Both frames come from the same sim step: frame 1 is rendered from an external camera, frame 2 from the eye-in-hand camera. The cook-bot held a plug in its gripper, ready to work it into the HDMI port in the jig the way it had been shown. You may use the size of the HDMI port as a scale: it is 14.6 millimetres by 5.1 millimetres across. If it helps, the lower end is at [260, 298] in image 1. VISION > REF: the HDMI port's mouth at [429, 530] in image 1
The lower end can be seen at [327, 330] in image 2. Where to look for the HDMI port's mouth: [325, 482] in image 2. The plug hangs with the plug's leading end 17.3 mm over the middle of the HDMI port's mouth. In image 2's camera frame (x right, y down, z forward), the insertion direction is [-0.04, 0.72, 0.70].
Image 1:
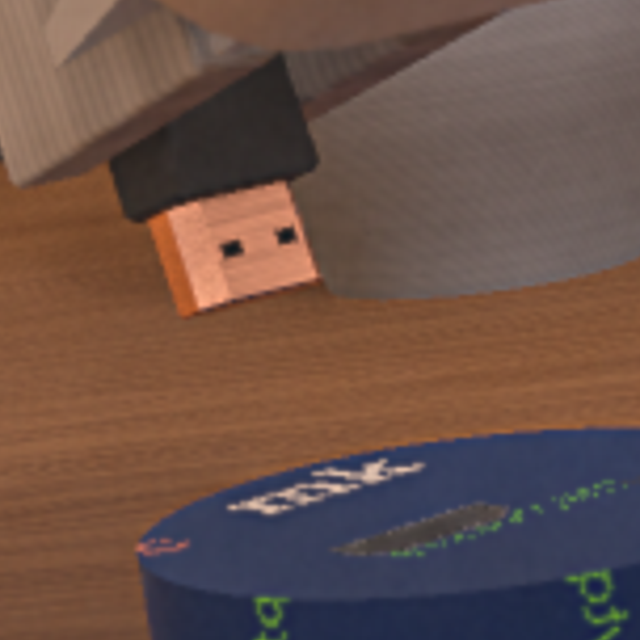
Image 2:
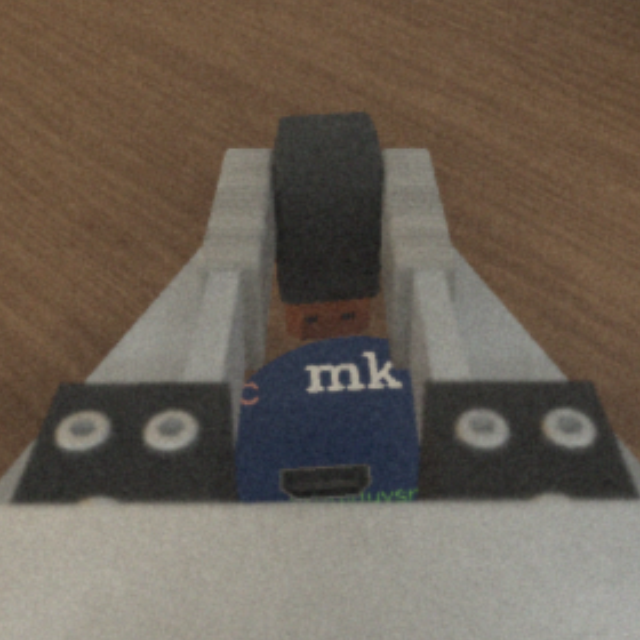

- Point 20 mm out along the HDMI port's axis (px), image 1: [386, 274]
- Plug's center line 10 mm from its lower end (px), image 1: [221, 184]
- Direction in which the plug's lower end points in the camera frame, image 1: [0.29, 0.91, -0.29]
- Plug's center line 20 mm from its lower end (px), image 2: [327, 228]
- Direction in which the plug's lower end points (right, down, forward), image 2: [-0.01, 0.88, 0.48]
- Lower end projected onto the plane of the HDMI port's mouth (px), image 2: [325, 388]
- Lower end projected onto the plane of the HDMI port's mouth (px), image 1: [293, 504]
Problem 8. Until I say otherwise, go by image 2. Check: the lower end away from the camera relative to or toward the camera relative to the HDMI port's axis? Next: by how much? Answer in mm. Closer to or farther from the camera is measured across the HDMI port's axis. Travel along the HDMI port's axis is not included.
Away, 19 mm
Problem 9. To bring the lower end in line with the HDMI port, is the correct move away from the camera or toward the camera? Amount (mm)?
Toward, 19 mm
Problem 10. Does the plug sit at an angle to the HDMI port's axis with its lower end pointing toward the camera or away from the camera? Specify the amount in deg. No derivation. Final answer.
Toward, 16 degrees
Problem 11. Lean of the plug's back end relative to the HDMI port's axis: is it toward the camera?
No
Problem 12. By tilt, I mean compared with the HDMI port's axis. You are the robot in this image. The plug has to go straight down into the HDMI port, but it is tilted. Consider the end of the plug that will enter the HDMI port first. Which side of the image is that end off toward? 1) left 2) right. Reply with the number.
2
